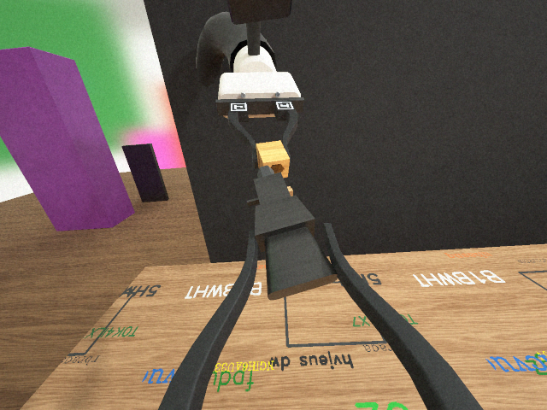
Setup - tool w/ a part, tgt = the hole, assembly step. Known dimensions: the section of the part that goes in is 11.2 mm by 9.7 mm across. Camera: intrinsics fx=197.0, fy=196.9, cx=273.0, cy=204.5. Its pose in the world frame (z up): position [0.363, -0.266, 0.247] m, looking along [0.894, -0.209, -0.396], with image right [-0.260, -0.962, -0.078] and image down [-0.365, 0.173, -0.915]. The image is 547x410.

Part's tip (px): (264, 170)
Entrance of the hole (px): (276, 170)
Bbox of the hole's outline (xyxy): [268, 164, 283, 176]
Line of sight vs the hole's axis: 44.2°
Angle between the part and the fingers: 17.5°
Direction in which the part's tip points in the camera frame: [-0.24, -0.74, 0.63]
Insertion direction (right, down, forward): [-0.27, -0.75, 0.60]
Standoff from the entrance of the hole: 2.9 mm
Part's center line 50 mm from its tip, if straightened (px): (287, 233)
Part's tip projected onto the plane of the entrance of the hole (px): (263, 168)

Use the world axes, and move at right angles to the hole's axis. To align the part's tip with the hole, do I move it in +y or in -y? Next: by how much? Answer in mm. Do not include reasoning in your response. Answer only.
-y, 9.1 mm

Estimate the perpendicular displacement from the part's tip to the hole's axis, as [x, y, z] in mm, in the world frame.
[1.8, -9.1, -3.3]

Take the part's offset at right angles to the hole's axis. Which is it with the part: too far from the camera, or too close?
Too close to the camera, 6.5 mm.

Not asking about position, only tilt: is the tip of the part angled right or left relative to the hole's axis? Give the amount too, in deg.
Right, 1.1°

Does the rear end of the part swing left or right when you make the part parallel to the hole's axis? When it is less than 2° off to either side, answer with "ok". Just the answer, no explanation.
ok

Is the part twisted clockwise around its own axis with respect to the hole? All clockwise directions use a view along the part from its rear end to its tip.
No

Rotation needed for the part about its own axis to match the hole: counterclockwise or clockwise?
Clockwise

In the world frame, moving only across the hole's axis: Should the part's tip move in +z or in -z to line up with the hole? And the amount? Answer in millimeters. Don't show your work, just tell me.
-z, 3.3 mm

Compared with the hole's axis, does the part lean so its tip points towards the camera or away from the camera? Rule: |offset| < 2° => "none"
Away

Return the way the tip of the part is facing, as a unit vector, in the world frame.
[0.90, -0.03, 0.44]
